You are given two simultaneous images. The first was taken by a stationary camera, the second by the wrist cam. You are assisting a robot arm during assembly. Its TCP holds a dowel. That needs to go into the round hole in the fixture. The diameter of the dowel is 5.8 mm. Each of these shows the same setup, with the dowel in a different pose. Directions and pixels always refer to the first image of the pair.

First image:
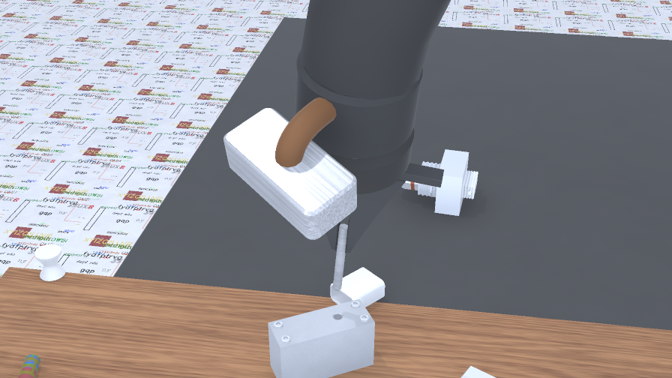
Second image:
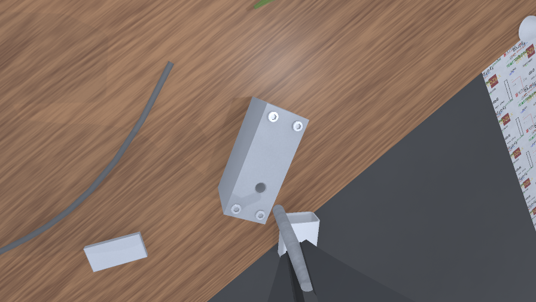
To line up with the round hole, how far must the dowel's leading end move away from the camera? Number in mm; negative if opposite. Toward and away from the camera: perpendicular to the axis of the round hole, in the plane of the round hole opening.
-6

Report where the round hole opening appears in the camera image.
[337, 316]

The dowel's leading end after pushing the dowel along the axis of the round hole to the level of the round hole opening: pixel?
[336, 310]

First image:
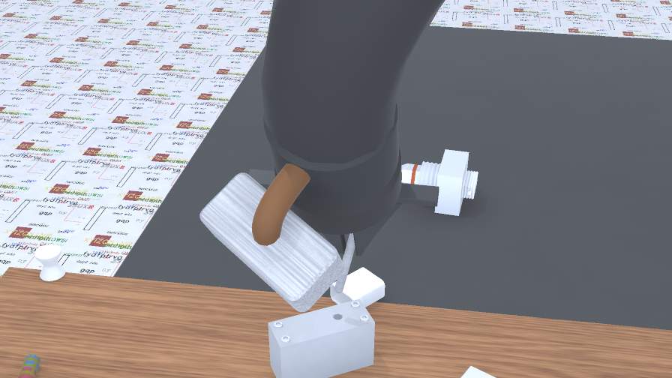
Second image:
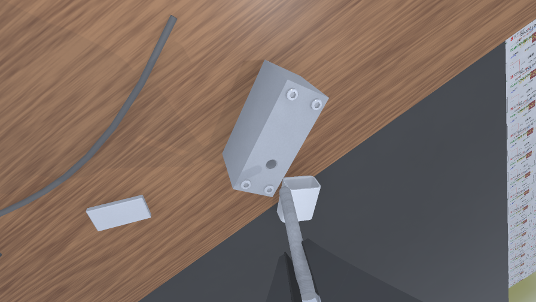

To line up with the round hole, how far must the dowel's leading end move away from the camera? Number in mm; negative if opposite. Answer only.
0

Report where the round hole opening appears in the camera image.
[337, 316]

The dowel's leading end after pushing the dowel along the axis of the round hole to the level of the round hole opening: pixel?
[337, 316]

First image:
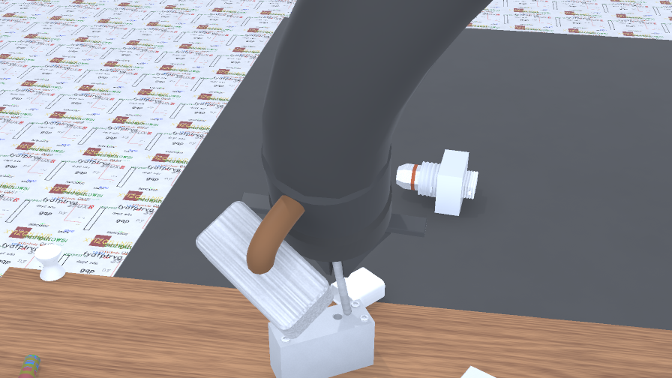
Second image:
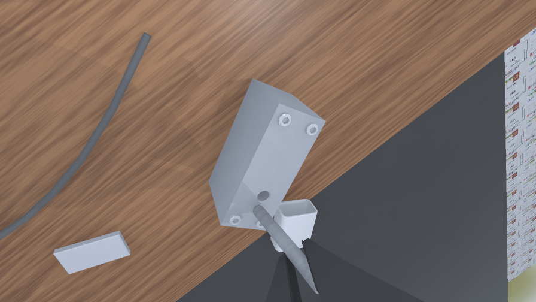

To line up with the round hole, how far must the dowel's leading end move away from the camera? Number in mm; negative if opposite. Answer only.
-2

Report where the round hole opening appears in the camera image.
[337, 316]

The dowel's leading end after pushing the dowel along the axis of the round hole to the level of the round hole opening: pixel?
[348, 314]
